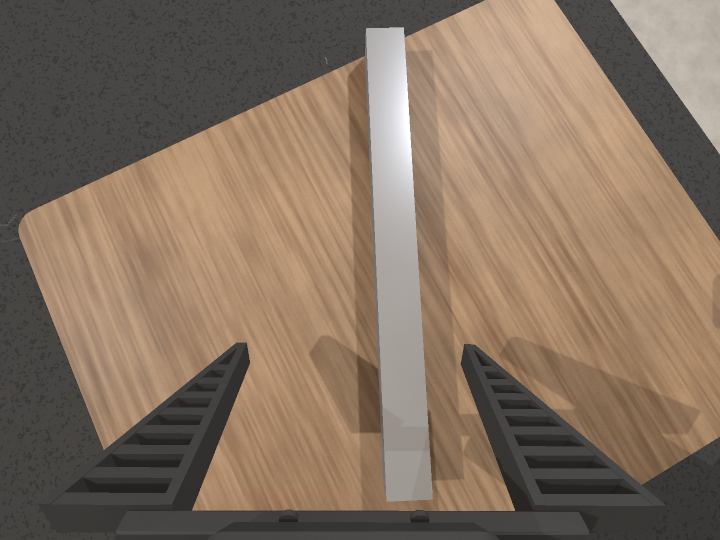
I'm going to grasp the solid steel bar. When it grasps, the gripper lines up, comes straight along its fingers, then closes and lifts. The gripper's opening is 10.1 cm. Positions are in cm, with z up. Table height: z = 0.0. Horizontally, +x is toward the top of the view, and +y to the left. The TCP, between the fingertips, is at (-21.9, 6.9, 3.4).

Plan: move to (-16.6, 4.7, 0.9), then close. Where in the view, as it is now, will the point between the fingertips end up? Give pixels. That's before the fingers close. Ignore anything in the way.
(394, 253)

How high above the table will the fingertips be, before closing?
0.9 cm

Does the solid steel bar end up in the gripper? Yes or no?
Yes
